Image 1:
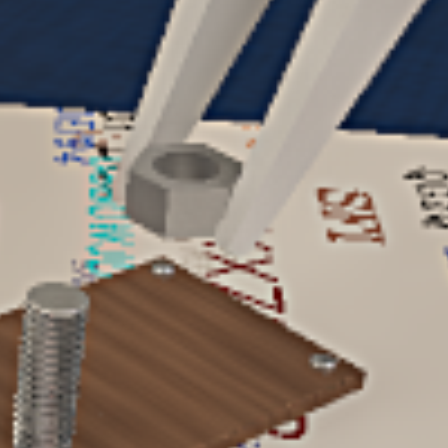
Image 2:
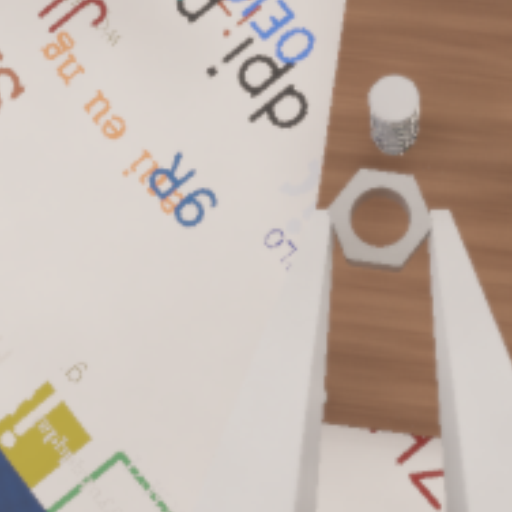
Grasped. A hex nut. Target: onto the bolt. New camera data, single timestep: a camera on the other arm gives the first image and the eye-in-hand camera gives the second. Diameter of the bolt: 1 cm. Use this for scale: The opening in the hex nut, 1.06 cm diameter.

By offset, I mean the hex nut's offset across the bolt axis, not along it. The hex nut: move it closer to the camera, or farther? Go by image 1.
Closer
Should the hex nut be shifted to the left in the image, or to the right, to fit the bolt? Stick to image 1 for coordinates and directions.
It should be shifted to the left.
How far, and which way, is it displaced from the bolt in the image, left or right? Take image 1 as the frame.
17.2 mm right
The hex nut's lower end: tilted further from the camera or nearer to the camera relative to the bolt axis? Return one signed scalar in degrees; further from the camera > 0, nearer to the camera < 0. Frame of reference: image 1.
+1
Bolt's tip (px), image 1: (57, 296)
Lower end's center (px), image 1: (180, 215)
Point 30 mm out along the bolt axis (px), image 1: (77, 111)
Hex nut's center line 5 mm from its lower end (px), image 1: (184, 186)
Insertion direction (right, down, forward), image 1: [-0.04, 0.81, 0.58]
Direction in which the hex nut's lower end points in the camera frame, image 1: [0.00, 0.80, 0.59]
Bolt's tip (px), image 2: (394, 98)
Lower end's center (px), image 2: (380, 226)
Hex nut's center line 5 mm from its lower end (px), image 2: (380, 220)
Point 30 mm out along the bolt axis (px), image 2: (394, 49)
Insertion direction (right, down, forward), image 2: [0.01, 0.18, 0.98]
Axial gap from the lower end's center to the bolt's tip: 6.5 mm
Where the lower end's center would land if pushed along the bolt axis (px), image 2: (380, 231)
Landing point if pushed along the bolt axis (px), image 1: (174, 251)
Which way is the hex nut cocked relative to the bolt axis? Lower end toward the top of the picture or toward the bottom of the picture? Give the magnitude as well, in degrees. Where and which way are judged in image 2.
2 degrees down
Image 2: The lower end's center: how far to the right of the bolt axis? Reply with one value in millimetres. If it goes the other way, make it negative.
-2.6
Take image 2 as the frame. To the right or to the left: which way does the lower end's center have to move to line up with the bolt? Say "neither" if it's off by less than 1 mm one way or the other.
Right
